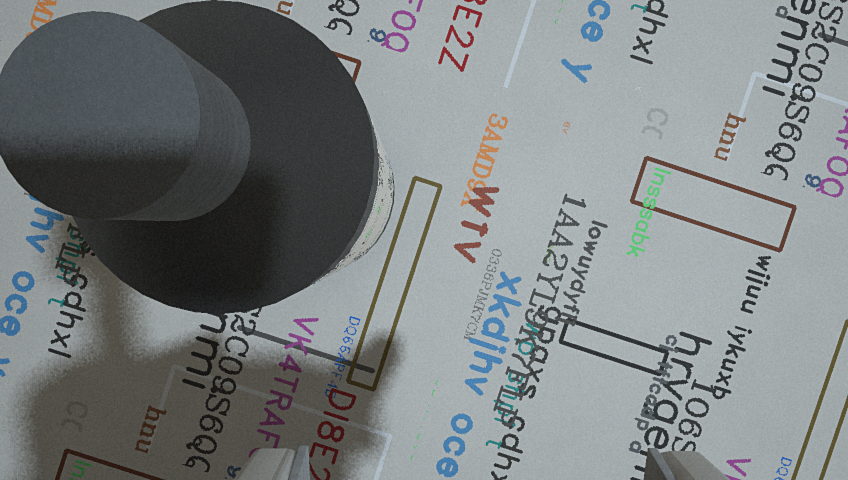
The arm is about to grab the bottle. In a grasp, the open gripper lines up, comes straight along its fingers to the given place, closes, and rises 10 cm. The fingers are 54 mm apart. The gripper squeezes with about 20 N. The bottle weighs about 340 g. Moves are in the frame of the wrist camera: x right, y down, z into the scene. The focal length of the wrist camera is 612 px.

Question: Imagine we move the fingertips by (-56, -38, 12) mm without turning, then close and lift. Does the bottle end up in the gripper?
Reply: No

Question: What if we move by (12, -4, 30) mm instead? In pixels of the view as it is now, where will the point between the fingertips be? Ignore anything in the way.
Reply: (523, 401)

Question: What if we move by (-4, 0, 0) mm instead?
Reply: (455, 472)
